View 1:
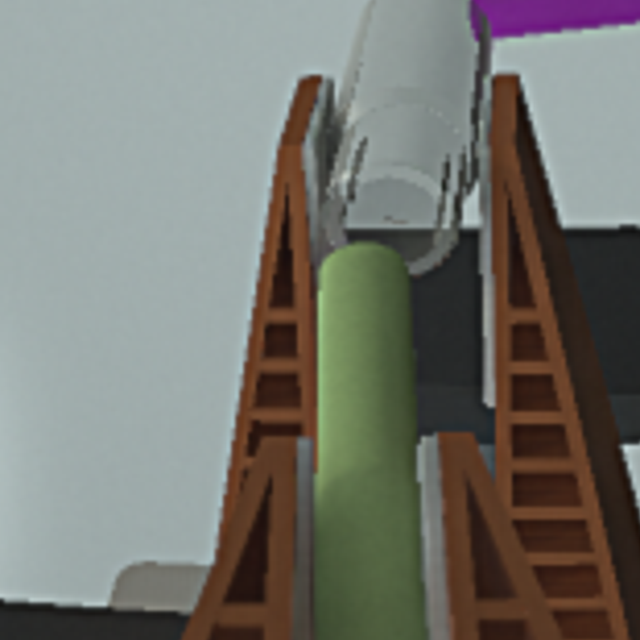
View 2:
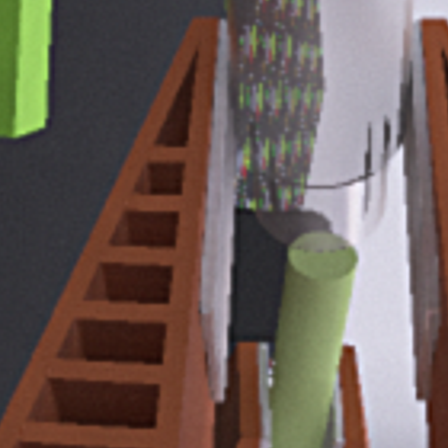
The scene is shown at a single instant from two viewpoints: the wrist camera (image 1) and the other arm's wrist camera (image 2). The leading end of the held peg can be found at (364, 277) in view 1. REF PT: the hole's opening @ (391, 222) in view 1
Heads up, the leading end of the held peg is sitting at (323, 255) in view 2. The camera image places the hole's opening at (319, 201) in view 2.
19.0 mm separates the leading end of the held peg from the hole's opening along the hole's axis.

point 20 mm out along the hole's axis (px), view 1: (371, 332)
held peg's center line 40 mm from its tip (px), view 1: (371, 635)
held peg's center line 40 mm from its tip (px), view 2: (291, 445)
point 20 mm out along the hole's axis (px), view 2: (319, 297)
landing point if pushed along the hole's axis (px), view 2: (323, 161)
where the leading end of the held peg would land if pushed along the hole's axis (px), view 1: (384, 175)
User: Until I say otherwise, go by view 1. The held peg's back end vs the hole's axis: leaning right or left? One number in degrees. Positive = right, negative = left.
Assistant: 8
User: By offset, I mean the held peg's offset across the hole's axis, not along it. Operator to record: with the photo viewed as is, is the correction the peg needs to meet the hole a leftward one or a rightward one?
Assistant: Rightward
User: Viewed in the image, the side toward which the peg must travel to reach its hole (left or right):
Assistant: Right
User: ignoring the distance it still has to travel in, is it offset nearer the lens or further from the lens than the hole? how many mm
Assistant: nearer the lens, 5.2 mm
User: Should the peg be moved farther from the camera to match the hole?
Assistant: Yes
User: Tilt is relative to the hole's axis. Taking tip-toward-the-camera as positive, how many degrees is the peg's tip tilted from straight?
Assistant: 9 degrees
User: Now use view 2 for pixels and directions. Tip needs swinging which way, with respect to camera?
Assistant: Toward the camera.
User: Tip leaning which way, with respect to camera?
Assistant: Away from the camera.
